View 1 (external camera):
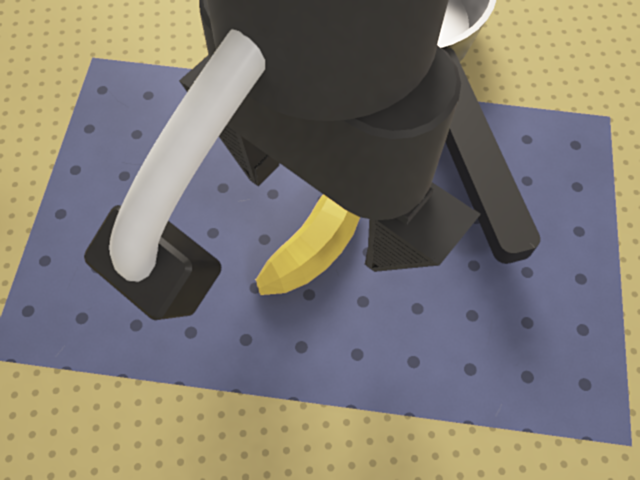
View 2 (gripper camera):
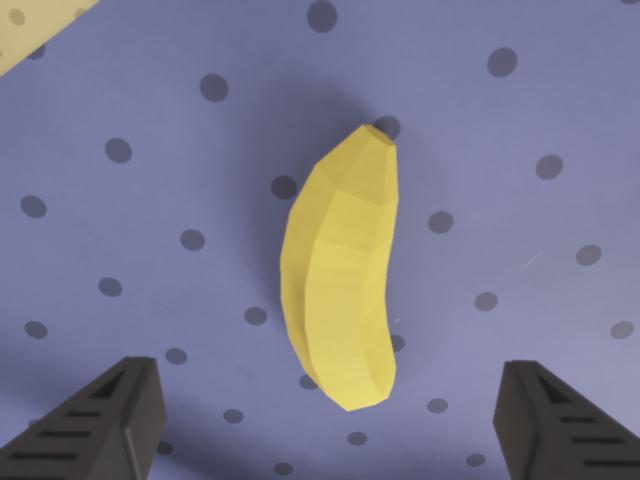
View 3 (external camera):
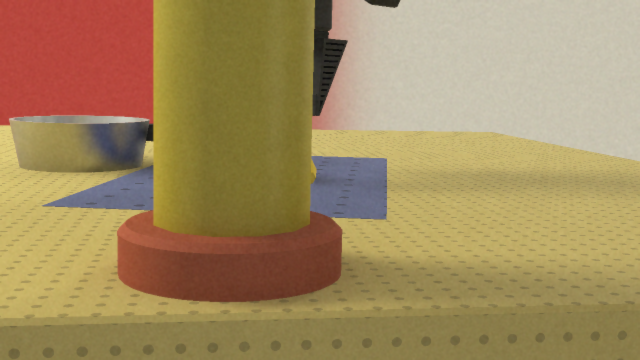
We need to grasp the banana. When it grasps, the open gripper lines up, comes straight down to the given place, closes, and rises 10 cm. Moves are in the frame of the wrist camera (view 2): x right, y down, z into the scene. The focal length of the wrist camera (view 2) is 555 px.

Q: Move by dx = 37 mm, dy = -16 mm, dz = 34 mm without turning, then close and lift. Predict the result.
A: A finger hits the banana on the way in.
